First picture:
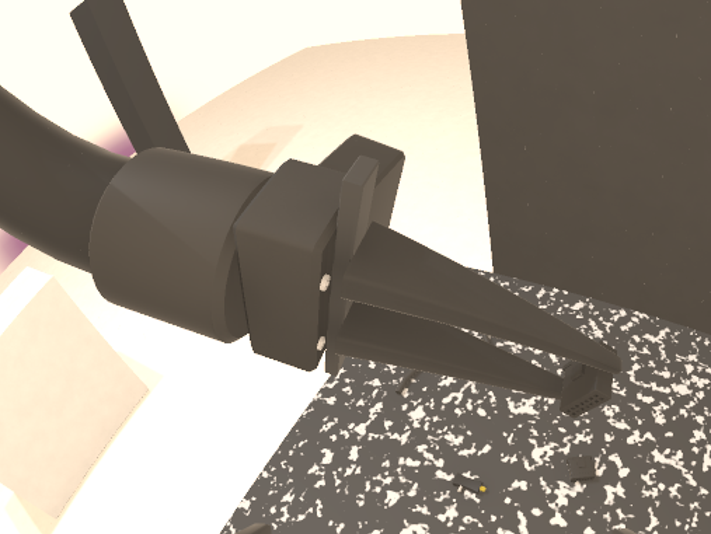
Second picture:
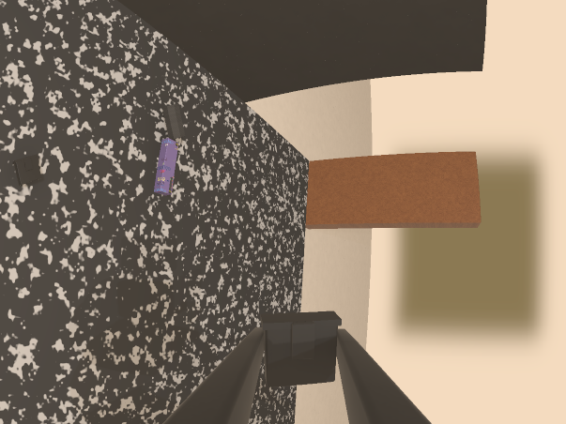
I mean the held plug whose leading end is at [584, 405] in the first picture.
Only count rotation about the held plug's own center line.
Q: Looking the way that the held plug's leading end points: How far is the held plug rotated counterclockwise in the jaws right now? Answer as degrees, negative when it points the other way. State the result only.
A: 11
